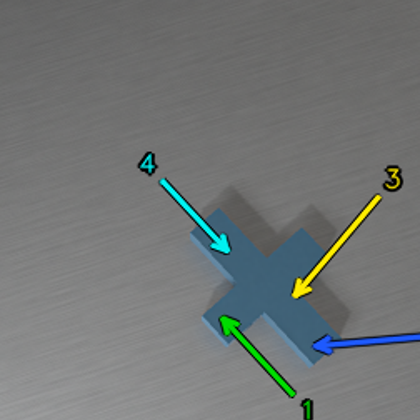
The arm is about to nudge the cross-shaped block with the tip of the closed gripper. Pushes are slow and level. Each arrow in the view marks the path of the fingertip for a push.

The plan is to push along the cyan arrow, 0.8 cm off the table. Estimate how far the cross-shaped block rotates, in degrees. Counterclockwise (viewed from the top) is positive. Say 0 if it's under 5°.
0
